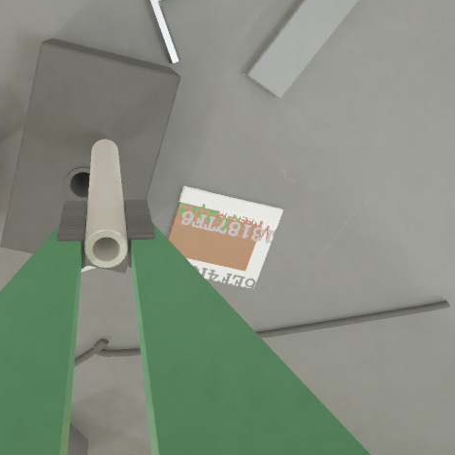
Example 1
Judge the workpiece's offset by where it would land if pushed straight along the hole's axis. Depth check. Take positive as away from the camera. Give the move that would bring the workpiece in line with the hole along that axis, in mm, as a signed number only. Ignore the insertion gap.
+16.9
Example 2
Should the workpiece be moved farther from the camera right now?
Yes
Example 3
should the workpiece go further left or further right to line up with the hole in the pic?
further left
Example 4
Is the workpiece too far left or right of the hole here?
right
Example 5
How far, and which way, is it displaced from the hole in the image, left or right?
6.7 mm right
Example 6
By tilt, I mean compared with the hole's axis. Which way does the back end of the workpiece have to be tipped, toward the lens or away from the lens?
Toward the lens
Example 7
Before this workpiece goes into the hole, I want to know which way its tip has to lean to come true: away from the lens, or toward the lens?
Away from the lens
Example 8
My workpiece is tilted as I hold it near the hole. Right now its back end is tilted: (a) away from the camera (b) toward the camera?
a
